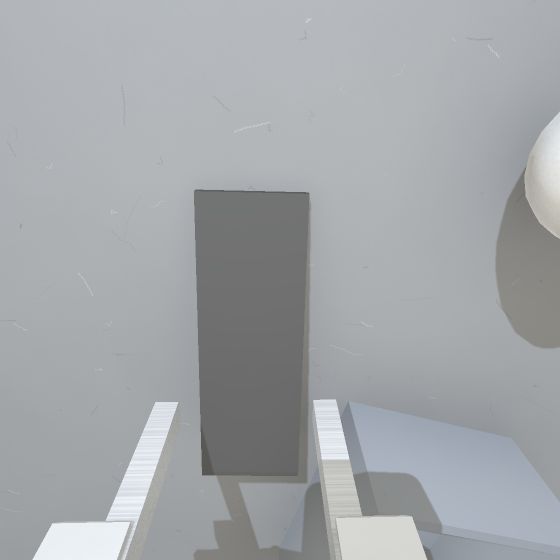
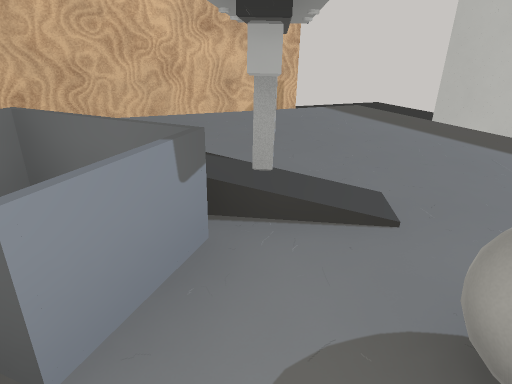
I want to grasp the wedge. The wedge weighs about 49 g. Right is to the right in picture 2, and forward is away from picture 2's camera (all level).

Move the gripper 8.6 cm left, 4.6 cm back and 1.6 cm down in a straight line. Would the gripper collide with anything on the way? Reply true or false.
true
